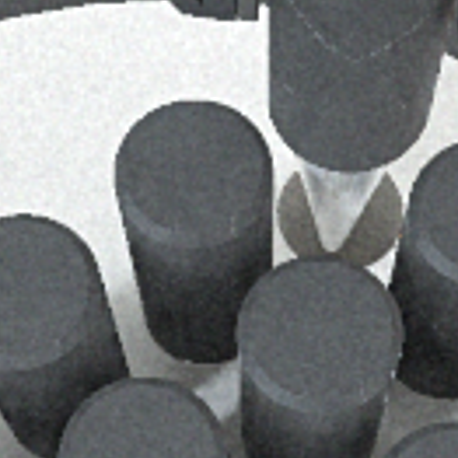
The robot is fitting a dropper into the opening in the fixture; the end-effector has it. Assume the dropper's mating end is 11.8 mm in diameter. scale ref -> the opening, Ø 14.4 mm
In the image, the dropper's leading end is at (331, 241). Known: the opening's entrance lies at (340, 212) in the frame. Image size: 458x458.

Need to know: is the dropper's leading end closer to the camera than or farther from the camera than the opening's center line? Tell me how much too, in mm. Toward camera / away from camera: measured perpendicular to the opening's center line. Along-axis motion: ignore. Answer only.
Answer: closer, 5.8 mm
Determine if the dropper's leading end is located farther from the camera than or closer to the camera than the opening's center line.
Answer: closer
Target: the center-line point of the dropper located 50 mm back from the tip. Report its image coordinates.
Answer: (358, 17)
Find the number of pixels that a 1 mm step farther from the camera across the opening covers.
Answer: 8.2
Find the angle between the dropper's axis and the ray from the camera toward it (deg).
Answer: 20.7°
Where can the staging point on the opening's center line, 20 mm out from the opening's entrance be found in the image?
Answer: (349, 139)
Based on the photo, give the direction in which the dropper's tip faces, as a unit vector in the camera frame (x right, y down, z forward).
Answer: [0.03, 0.29, 0.96]
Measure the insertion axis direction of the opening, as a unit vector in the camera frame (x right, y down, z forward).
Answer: [0.03, 0.29, 0.96]
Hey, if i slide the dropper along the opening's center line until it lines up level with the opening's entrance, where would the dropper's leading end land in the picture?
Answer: (329, 260)
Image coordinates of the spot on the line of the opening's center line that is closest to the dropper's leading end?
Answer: (343, 192)
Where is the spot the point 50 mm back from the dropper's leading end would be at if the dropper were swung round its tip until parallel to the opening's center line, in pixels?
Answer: (358, 17)
